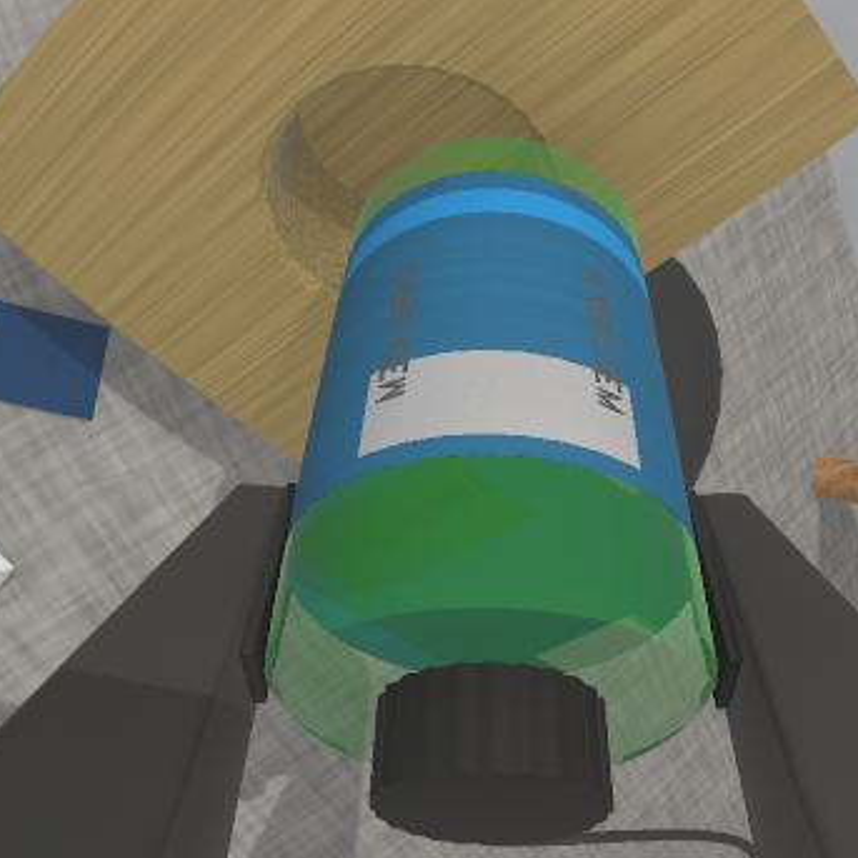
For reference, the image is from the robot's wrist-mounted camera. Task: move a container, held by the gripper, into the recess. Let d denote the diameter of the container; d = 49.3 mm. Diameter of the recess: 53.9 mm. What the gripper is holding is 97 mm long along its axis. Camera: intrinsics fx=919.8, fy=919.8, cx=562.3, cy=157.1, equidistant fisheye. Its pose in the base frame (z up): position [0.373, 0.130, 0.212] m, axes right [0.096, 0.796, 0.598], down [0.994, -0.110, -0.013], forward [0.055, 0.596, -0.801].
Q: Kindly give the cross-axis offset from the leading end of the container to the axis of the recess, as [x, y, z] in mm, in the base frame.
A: [-2.4, -13.8, -7.8]

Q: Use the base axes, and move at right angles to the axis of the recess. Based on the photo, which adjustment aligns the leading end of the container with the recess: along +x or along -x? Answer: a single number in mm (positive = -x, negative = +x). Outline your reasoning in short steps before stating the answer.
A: Move right ≈ -16.1 mm, along [0.13, 0.86, 0.50]
Move farther from the camera ≈ -0.4 mm, along [0.88, 0.13, -0.46]
x: -16.1 × 0.13 + -0.4 × 0.88 = -2.4 mm
So: 2.4

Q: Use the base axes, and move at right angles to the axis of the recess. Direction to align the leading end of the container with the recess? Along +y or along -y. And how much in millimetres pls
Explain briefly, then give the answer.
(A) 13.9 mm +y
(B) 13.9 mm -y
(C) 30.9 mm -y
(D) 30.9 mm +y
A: Move right ≈ -16.1 mm, along [0.13, 0.86, 0.50]
Move farther from the camera ≈ -0.4 mm, along [0.88, 0.13, -0.46]
y: -16.1 × 0.86 + -0.4 × 0.13 = -13.9 mm
So: B

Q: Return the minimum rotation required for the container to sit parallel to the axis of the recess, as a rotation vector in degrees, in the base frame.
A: [-2, 0, 1]

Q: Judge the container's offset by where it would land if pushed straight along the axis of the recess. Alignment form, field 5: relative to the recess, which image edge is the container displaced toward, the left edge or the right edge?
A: Right edge

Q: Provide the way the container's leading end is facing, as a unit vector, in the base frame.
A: [-0.46, 0.53, -0.71]

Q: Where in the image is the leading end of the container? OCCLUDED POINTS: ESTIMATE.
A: (495, 254)

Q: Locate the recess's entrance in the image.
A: (407, 205)

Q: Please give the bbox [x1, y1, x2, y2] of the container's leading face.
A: [367, 141, 624, 350]

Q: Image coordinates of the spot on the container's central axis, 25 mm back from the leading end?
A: (493, 350)

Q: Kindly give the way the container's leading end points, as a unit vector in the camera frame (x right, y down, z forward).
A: [-0.05, -0.50, 0.86]

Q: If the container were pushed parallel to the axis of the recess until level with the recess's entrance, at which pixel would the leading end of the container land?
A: (493, 209)

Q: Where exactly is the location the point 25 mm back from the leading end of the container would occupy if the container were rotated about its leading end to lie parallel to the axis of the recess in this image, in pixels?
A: (500, 350)

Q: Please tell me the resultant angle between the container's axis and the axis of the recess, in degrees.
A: 3
